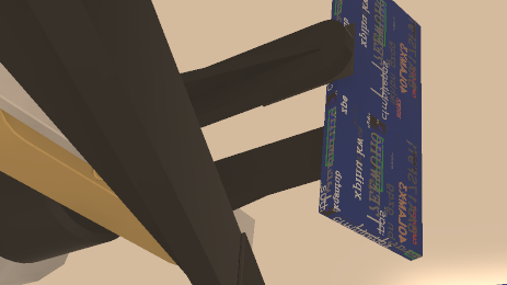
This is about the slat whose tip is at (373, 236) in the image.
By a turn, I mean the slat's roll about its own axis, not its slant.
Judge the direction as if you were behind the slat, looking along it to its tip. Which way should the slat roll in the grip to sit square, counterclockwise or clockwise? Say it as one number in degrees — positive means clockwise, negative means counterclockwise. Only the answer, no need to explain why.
-15
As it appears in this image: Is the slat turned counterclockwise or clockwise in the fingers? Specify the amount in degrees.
counterclockwise, 15°
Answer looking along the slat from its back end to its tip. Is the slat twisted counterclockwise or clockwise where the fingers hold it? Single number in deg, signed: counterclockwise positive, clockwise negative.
-15
